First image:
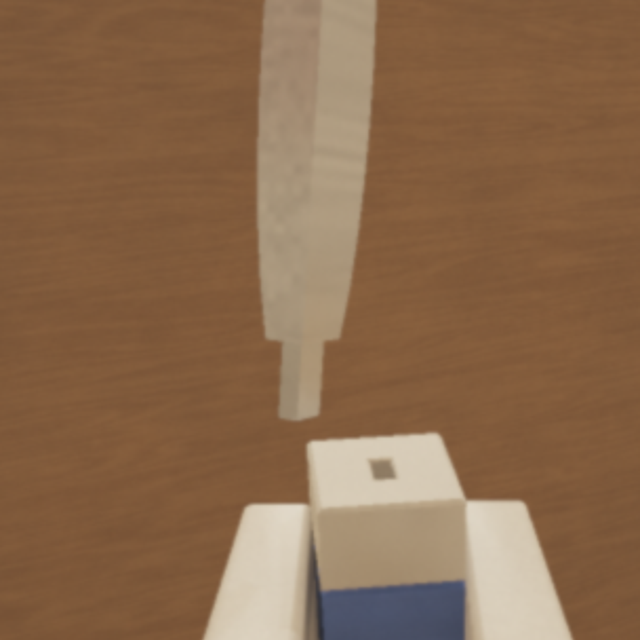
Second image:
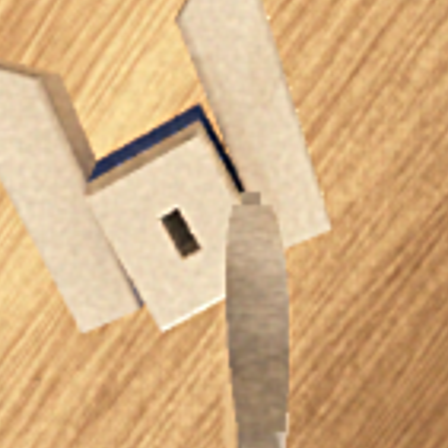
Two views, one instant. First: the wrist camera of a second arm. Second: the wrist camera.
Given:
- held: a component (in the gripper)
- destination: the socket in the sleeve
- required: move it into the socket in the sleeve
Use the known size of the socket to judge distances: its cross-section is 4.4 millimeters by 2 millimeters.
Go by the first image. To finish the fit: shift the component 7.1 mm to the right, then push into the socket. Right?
Not yet. Swing the component's tail end 6° to the left and 12° nearer to the camera, pivoting on its tip. Roll it 30° anticlockwise, as seen from its tail end. Then make that move, and guide it straight in.
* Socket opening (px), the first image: (382, 468)
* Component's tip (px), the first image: (299, 416)
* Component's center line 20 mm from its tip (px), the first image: (313, 171)
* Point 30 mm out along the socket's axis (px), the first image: (373, 106)
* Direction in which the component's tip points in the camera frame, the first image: [-0.08, 0.95, 0.30]
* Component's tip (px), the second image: (250, 212)
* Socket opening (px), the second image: (180, 233)
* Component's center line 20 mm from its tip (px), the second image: (253, 310)
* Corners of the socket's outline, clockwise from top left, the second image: (159, 217), (177, 207), (200, 248), (182, 258)
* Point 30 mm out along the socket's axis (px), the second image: (175, 300)
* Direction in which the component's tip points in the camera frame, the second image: [-0.02, -0.54, 0.84]
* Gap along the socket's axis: 5.1 mm
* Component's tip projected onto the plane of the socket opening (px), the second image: (248, 203)
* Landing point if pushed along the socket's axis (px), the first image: (302, 470)
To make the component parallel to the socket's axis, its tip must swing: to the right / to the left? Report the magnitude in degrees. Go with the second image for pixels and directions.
1° left
